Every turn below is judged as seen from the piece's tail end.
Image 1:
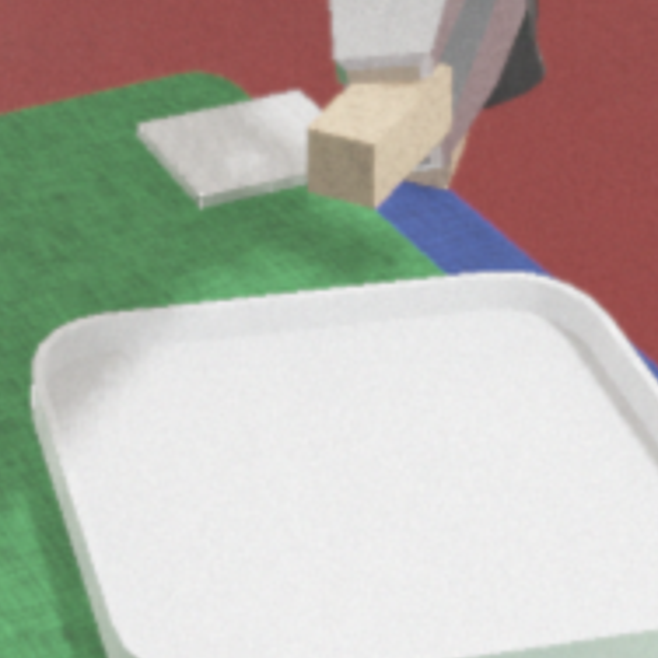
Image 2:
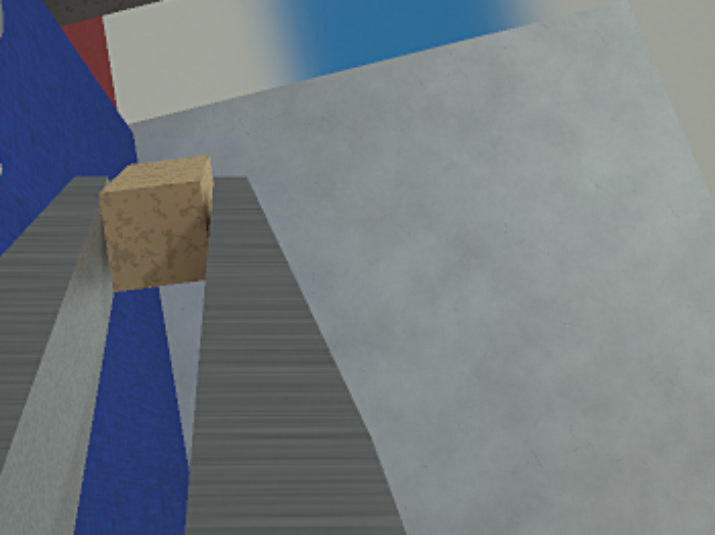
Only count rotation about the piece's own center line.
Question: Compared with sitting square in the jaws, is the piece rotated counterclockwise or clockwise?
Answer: counterclockwise
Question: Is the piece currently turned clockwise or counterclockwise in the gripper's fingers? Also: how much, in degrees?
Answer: counterclockwise, 7.4°
